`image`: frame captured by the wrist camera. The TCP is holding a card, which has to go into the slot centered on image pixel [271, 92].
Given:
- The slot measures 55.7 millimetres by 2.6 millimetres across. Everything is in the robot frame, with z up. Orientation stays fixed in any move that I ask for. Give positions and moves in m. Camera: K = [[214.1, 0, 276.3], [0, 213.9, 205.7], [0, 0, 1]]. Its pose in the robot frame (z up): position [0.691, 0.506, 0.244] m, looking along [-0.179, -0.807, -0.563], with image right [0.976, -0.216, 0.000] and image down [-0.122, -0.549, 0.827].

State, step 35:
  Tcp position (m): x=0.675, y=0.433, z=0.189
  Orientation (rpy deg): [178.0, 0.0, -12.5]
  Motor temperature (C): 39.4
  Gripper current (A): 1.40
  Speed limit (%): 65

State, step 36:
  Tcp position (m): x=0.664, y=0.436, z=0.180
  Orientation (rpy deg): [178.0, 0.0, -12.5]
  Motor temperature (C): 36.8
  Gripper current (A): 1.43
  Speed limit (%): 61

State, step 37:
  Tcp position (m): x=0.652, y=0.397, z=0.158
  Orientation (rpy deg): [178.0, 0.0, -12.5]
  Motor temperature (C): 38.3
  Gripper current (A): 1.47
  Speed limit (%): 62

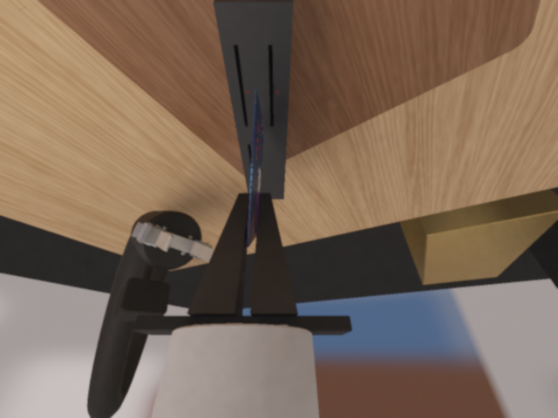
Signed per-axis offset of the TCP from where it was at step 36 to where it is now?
x=-0.012, y=-0.039, z=-0.022

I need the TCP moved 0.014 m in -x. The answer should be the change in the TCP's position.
x=-0.014, y=0.000, z=0.000

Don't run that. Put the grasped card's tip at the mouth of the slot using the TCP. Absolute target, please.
x=0.659, y=0.398, z=0.140
